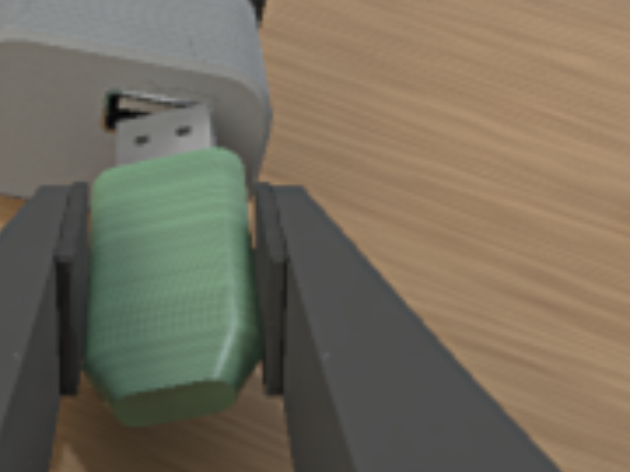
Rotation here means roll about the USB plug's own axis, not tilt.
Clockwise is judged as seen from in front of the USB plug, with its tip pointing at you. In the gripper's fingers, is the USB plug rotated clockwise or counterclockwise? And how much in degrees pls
13.4° clockwise

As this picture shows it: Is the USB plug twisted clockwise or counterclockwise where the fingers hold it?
counterclockwise

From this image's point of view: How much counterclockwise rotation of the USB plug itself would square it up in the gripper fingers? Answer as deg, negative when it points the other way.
-13.4
